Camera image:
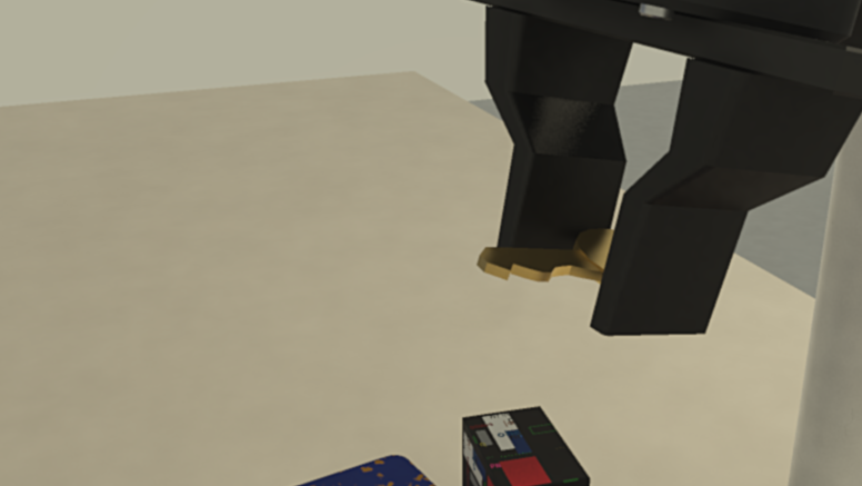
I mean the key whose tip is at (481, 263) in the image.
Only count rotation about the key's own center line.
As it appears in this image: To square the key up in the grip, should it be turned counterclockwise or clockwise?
counterclockwise
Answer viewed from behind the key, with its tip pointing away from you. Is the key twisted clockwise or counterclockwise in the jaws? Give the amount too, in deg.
8.7 deg counterclockwise
